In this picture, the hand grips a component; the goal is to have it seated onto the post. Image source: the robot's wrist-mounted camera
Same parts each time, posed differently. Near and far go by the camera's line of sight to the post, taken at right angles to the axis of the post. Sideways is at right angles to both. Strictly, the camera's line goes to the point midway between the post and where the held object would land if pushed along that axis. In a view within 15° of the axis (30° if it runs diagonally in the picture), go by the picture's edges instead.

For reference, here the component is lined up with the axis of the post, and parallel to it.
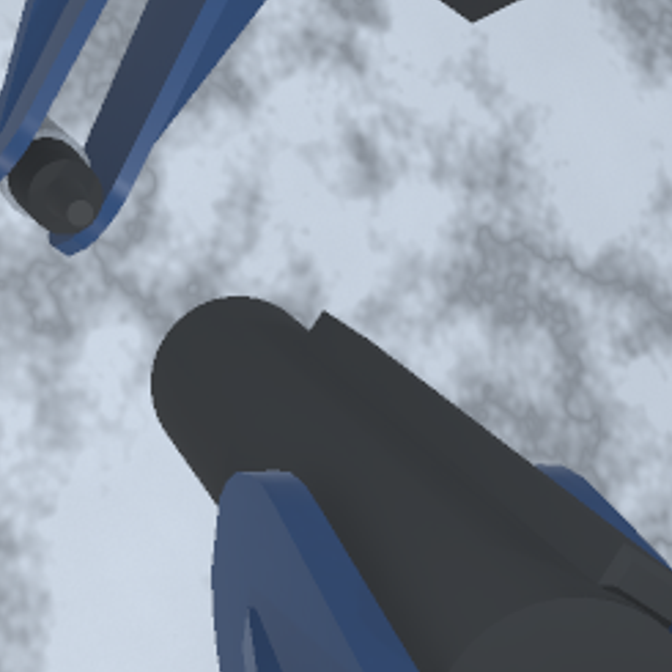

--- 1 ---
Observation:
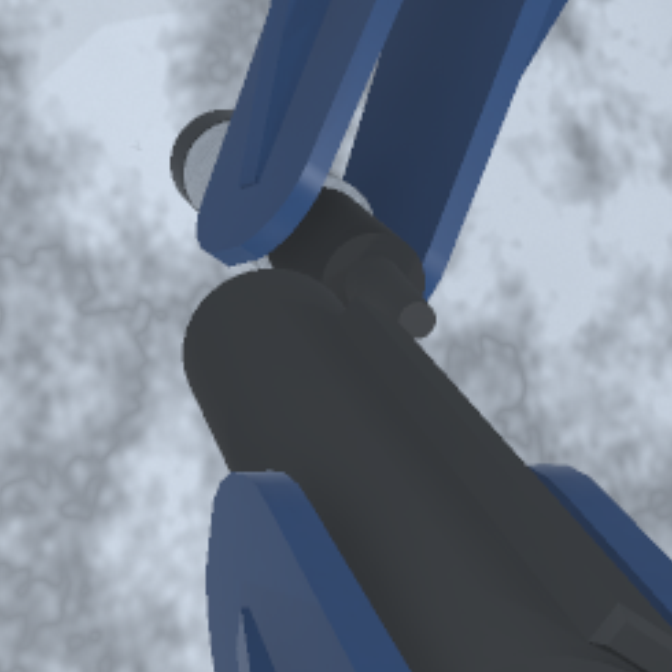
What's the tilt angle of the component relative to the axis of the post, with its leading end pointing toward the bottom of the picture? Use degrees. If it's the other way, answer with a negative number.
-2
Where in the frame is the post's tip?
(417,320)
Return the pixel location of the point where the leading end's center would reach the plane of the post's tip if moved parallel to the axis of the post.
(243,321)

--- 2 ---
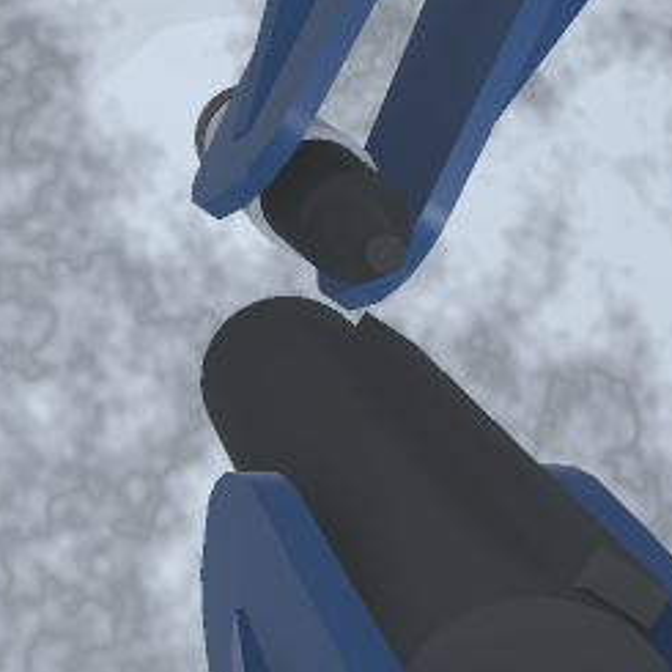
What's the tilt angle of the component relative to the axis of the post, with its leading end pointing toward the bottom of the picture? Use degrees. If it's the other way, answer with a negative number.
0
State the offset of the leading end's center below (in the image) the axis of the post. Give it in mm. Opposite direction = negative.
11
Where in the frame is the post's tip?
(386,254)
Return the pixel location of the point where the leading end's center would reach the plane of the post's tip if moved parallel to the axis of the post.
(285,377)

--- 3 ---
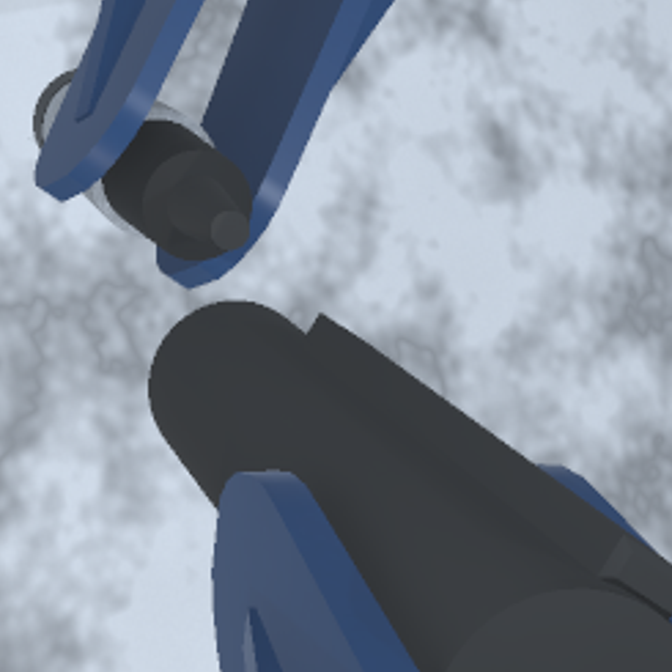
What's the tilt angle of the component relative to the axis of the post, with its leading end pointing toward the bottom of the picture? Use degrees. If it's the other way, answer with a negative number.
1
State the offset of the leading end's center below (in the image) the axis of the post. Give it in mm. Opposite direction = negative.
13
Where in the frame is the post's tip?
(230,230)
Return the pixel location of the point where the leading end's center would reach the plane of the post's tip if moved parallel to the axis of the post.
(227,380)

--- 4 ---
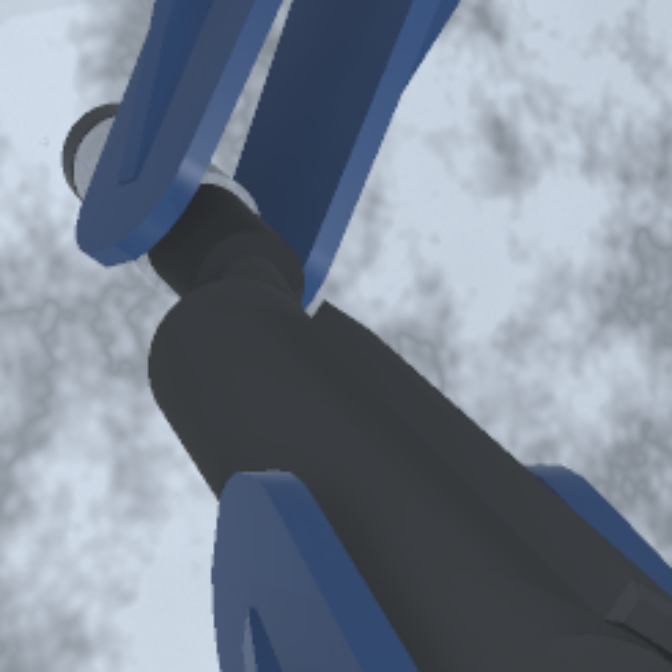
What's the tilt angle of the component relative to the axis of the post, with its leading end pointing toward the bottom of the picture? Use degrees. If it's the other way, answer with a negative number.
0
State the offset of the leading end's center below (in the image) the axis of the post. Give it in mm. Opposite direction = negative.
3
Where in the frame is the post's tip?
(290,324)
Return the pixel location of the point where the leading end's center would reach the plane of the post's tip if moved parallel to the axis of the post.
(230,360)

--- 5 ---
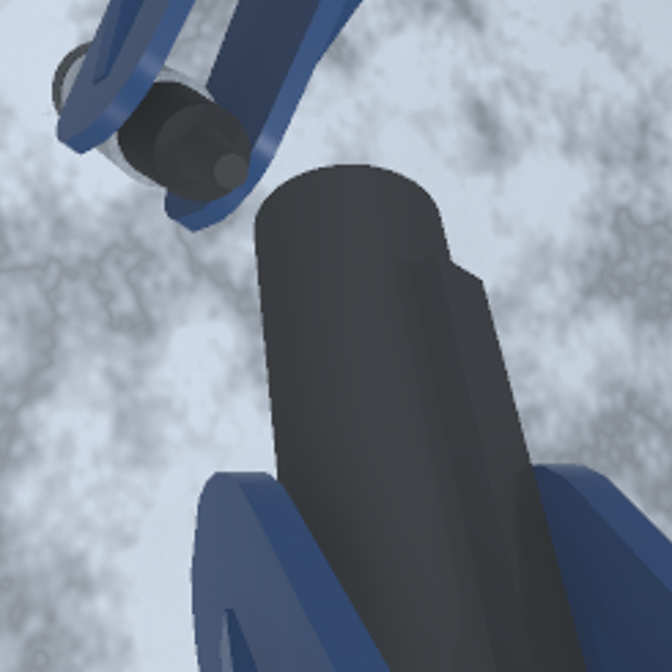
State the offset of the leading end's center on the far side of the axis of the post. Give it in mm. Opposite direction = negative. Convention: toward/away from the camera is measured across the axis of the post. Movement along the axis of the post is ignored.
2
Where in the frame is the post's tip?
(231,171)
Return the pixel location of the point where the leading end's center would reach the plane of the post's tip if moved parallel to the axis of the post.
(249,170)

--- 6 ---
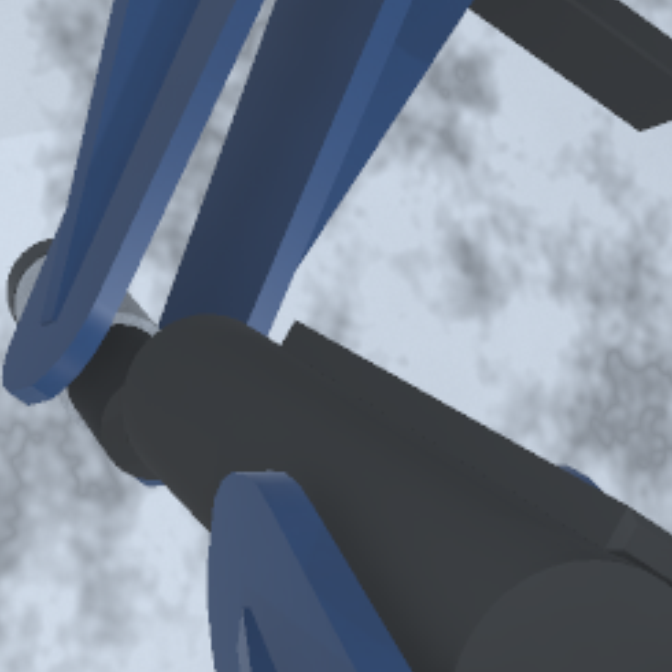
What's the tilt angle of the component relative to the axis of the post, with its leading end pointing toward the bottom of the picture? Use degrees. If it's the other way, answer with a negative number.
3
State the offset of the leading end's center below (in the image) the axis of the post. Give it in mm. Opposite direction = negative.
-9
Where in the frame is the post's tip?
(180,467)
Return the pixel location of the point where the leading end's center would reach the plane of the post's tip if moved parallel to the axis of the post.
(178,368)

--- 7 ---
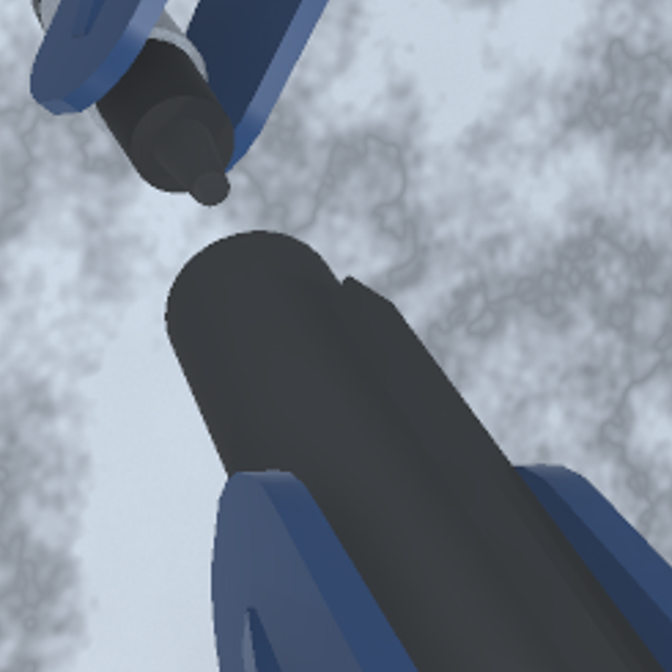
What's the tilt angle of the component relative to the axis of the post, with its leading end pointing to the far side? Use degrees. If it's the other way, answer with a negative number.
1
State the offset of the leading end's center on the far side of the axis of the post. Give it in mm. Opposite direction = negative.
5
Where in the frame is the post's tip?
(211,189)
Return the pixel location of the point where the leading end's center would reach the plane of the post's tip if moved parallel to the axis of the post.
(210,240)
